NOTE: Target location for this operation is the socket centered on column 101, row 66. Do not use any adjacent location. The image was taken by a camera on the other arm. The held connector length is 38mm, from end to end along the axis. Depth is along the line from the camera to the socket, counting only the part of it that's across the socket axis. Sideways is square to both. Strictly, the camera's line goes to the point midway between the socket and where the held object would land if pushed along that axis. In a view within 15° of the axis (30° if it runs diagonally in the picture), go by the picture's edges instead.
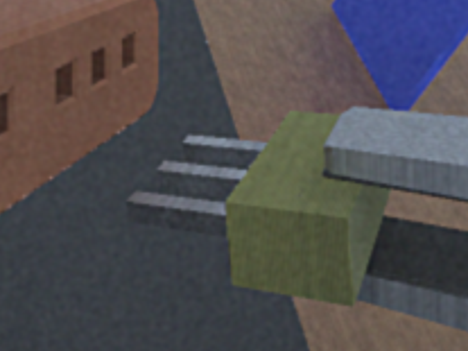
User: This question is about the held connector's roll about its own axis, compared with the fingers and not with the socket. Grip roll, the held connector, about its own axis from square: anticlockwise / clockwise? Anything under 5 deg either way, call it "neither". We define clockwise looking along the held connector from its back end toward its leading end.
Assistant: neither
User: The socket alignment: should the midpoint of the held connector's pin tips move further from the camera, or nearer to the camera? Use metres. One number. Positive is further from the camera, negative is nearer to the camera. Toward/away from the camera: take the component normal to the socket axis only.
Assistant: -0.011
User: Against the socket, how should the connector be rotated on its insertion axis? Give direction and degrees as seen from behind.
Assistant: Clockwise 4°
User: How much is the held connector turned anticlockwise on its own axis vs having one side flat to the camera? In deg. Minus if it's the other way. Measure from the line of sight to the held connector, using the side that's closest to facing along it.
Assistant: 27
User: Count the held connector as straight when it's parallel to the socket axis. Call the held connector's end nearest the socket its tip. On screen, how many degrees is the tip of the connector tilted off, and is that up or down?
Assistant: 3°, down
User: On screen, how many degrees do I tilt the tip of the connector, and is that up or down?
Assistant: 3°, up
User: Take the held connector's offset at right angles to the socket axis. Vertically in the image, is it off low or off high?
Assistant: Low
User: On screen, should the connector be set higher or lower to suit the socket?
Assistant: higher
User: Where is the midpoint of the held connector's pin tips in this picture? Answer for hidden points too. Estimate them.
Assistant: (161,174)
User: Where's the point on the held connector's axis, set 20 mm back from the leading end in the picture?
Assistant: (265,187)
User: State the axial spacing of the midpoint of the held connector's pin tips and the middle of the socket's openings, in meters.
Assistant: 0.010
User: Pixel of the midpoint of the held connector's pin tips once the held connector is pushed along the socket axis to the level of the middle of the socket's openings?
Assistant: (112,165)
